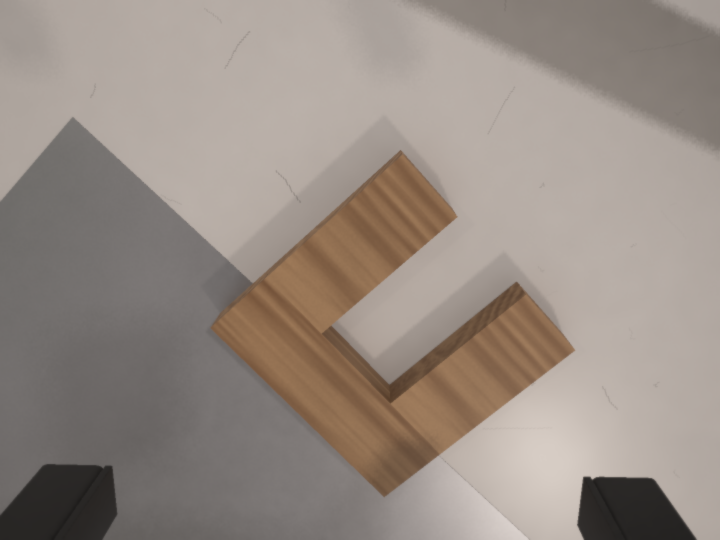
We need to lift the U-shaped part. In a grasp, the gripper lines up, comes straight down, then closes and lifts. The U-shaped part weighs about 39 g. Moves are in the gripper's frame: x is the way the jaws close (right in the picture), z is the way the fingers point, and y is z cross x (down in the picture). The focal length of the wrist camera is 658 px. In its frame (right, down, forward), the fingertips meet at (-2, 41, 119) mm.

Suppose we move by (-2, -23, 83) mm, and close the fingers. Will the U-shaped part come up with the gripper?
No.

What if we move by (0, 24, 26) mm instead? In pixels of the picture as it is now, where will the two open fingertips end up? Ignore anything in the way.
(166, 512) and (534, 521)

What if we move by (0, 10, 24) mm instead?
(159, 462) and (540, 470)

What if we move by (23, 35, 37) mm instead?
(274, 527) and (612, 535)

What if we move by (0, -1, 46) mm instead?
(185, 374) and (523, 381)

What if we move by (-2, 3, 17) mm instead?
(135, 455) and (541, 465)

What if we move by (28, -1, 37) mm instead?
(292, 393) and (653, 401)

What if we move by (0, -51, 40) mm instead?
(162, 176) and (549, 182)
